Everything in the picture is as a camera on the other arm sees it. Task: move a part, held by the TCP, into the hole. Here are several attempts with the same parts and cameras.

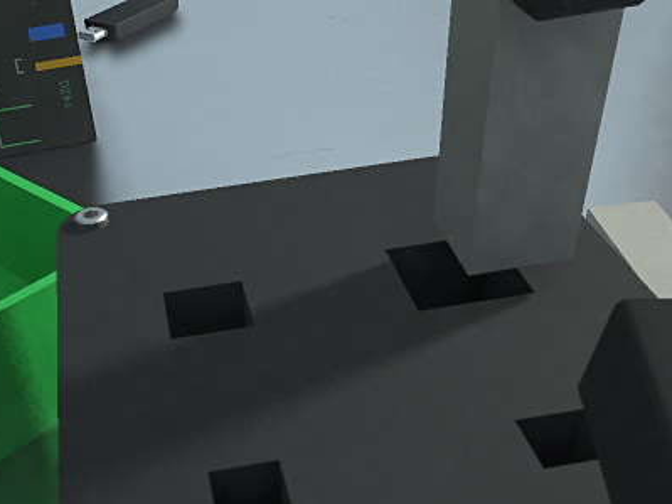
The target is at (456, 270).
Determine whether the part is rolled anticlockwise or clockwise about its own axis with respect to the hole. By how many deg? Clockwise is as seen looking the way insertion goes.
0°
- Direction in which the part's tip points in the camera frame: [0.07, 0.73, 0.68]

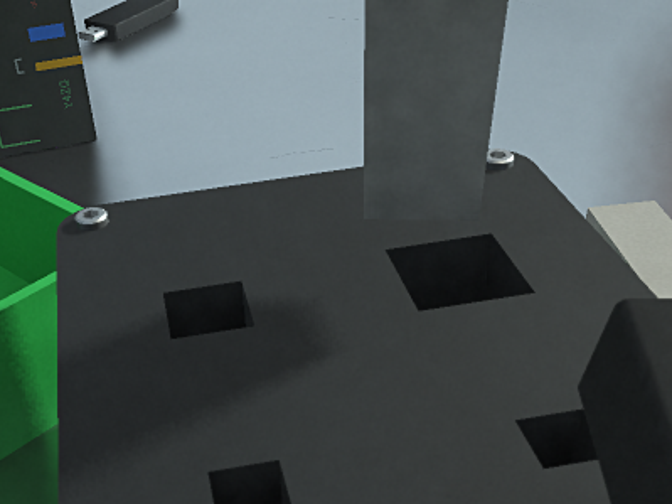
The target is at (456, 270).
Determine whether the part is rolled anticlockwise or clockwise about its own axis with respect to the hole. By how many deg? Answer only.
18° clockwise
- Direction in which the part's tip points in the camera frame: [0.10, 0.60, 0.80]

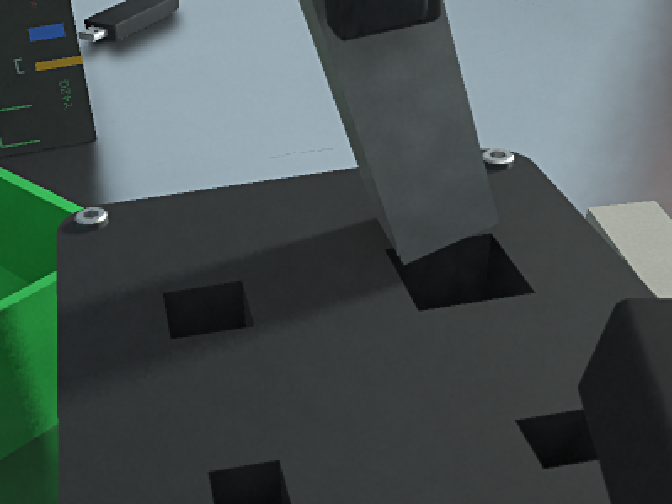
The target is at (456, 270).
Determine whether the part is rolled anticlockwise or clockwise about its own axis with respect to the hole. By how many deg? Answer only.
0°
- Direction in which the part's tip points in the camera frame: [0.38, 0.67, 0.64]

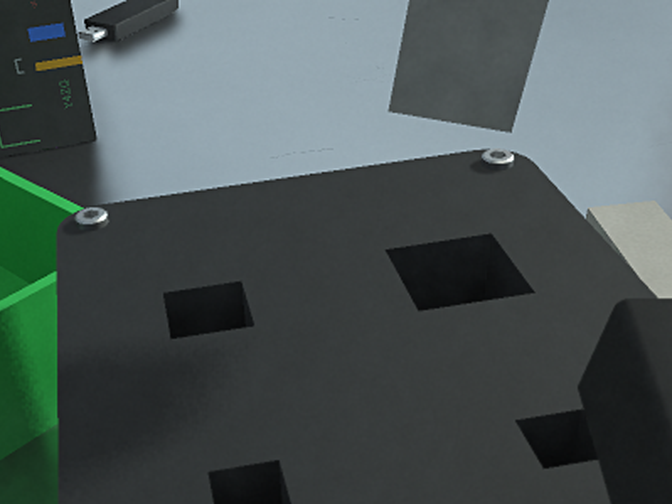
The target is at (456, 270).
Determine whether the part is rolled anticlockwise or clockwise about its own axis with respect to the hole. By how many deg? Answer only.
23° clockwise
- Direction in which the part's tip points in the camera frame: [-0.08, 0.75, 0.65]

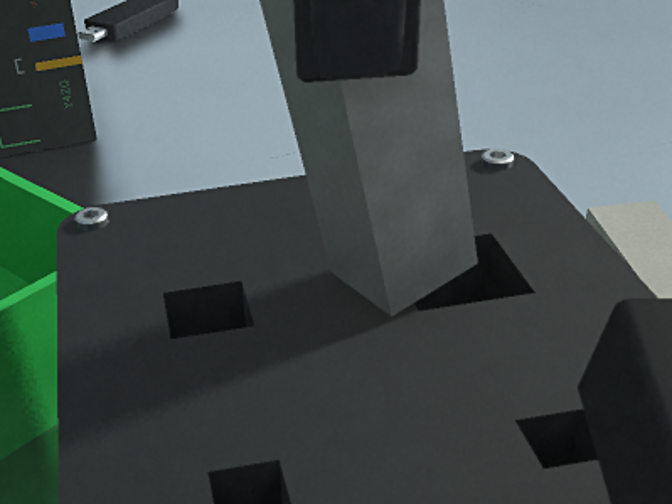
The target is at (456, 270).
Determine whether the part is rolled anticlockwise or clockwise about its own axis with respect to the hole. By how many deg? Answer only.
20° anticlockwise
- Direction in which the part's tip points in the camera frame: [0.27, 0.69, 0.67]

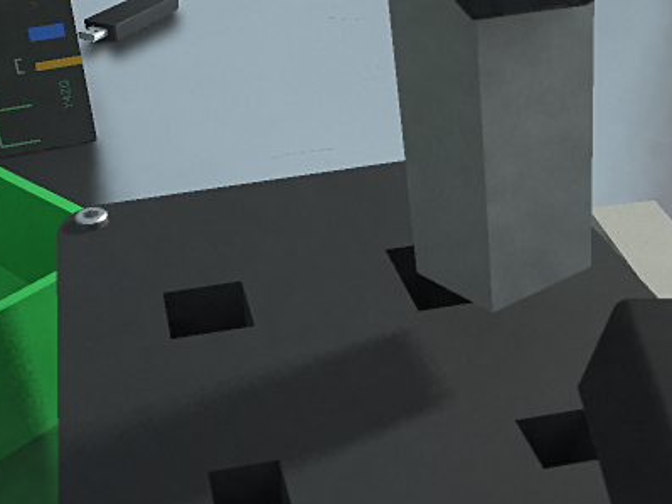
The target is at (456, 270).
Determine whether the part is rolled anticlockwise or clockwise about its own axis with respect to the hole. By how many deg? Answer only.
19° anticlockwise
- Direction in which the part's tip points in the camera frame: [0.20, 0.81, 0.55]

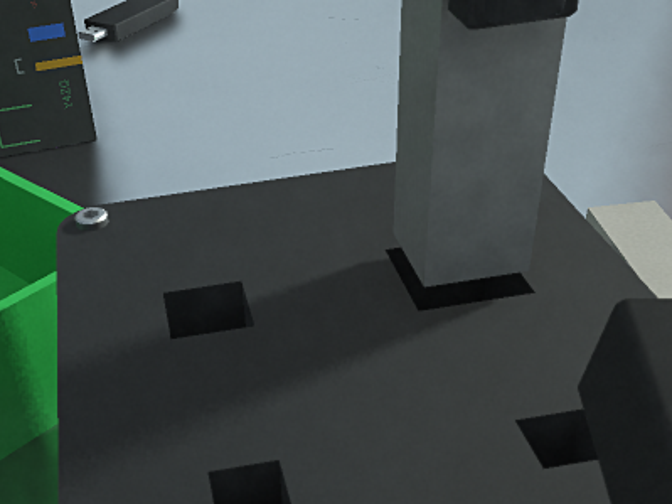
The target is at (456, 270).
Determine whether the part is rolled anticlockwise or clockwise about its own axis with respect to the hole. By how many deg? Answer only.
0°
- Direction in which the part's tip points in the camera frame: [0.08, 0.76, 0.65]

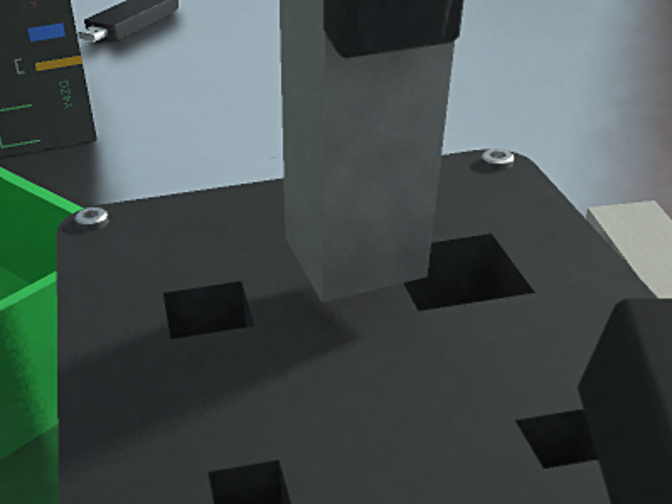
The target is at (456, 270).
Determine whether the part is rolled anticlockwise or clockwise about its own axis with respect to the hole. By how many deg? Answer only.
7° anticlockwise
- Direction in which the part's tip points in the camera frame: [0.05, 0.68, 0.73]
